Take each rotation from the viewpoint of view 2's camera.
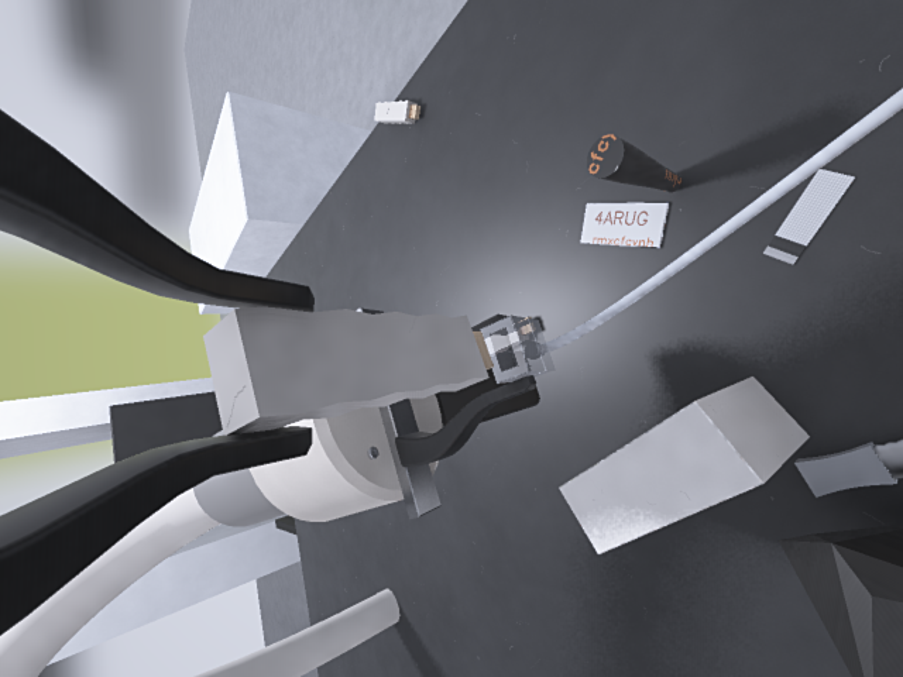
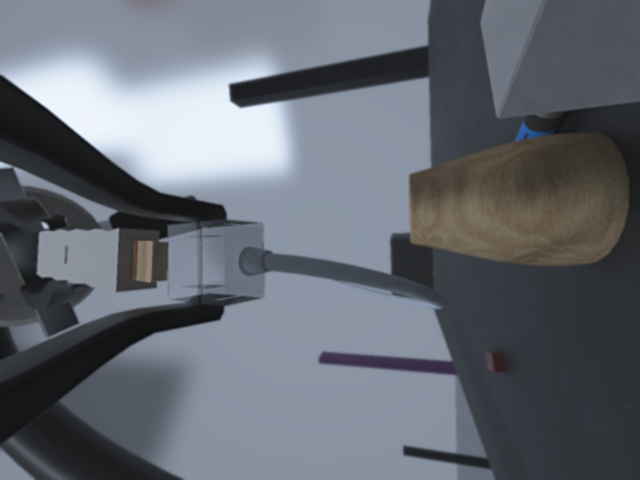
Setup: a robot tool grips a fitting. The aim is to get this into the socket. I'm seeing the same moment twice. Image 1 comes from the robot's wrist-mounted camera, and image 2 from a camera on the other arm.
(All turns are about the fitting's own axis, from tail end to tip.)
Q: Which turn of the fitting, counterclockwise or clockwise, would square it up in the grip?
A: Counterclockwise

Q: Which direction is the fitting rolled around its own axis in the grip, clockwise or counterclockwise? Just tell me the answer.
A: Clockwise
